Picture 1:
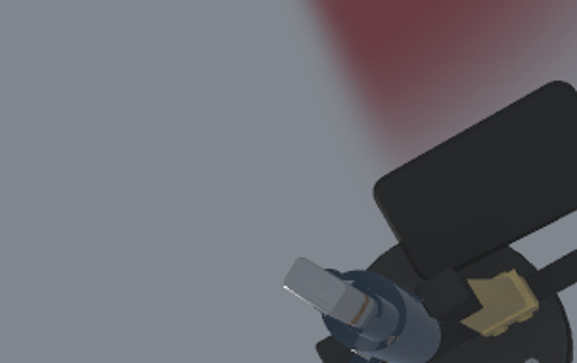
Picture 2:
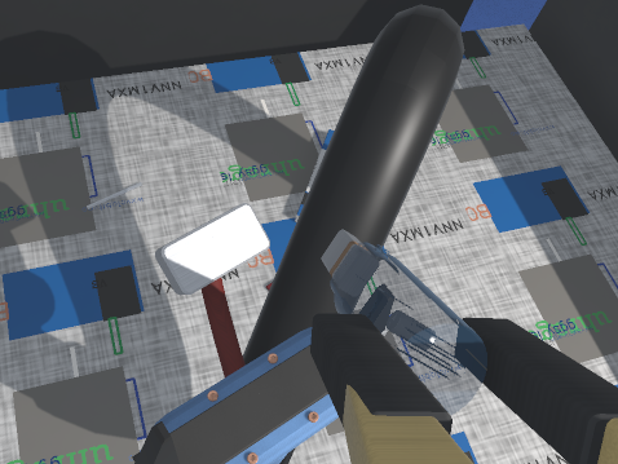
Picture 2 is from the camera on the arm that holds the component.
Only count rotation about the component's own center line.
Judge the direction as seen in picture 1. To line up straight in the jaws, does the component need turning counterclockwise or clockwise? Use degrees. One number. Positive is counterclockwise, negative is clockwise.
-28

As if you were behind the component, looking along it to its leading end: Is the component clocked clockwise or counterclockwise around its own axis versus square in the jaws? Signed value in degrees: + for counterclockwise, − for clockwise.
-28

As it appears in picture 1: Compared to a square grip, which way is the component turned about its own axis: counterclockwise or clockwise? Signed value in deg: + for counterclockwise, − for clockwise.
28
